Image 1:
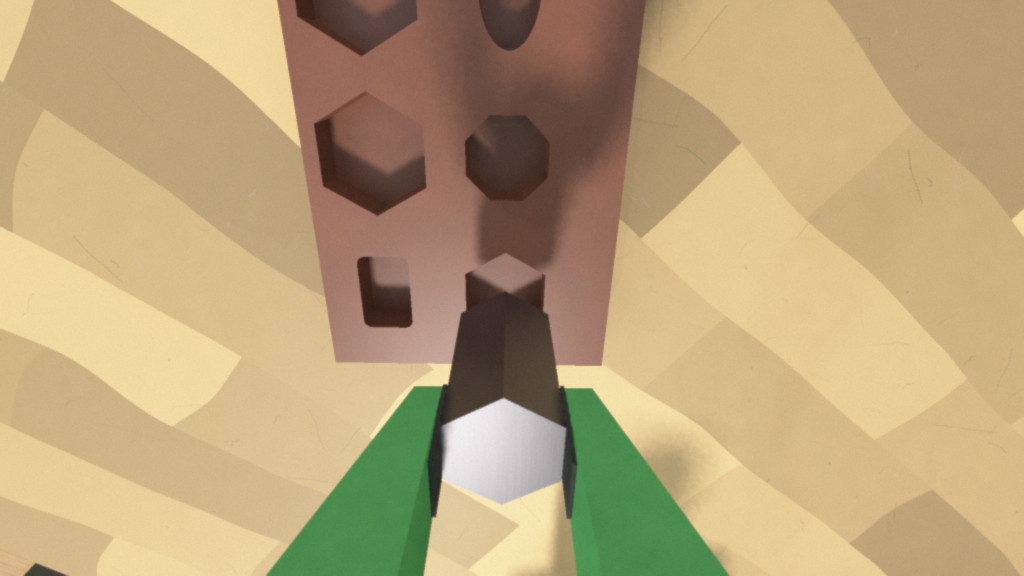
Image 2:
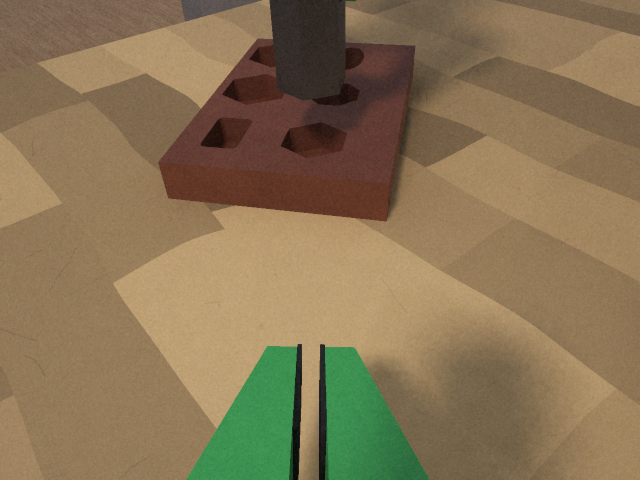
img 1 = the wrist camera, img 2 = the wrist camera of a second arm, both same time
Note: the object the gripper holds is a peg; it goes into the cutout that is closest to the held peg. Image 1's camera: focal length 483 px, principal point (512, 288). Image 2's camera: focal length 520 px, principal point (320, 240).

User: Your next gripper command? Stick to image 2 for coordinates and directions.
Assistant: It's lined up and straight, so guide it straight in.
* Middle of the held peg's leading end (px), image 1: (504, 335)
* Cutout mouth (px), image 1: (505, 295)
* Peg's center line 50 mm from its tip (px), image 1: (502, 439)
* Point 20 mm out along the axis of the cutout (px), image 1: (504, 319)
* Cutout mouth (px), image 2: (314, 139)
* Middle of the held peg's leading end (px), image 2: (311, 84)
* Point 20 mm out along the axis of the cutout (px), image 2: (312, 103)
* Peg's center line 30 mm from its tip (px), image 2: (309, 19)
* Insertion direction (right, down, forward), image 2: [0.03, 0.75, 0.66]
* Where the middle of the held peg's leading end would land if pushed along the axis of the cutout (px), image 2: (314, 139)
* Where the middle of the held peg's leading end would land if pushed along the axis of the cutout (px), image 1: (505, 296)
